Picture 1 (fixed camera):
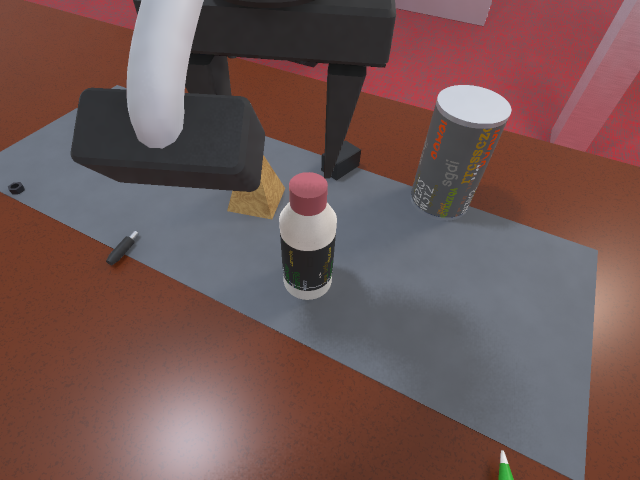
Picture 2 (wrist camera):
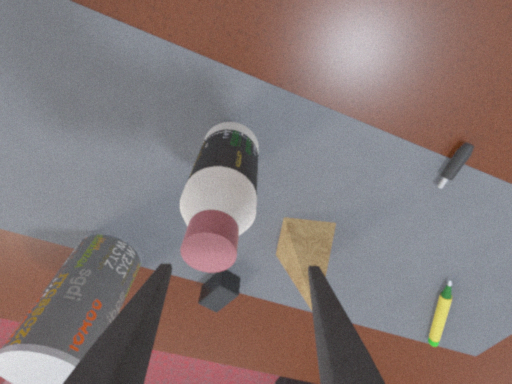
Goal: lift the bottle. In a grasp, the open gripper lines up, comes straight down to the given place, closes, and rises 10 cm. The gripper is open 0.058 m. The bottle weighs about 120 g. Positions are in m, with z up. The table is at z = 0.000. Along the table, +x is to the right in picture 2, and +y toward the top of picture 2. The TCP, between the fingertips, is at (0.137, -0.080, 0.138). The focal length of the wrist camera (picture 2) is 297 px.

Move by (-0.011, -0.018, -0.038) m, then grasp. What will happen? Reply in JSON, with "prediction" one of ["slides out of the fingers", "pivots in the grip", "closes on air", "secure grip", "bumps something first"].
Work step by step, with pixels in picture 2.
Open fingertips: (174, 235) and (277, 236)
Their height above the table: 0.100 m
Way in: clear.
The fingers overlap it by 0.020 m from their tips.
Width at the pads: 0.028 m
Once gripped, the pads press on it about 10° from head-on.
Weight: about 120 g
Center of mass: (224, 181), 0.006 m horizontally from the middle of where it's gripped
The pads can hold that.
Answer: {"prediction": "secure grip"}

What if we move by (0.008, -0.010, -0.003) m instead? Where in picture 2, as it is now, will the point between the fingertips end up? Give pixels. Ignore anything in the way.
(258, 278)

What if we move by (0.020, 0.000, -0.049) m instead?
(280, 200)

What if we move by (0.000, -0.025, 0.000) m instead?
(241, 303)

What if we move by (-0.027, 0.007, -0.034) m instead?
(190, 205)

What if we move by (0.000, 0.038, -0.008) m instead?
(237, 181)

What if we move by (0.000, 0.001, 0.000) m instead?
(239, 265)

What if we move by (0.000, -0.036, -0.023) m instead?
(244, 279)

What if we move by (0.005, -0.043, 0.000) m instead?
(252, 325)
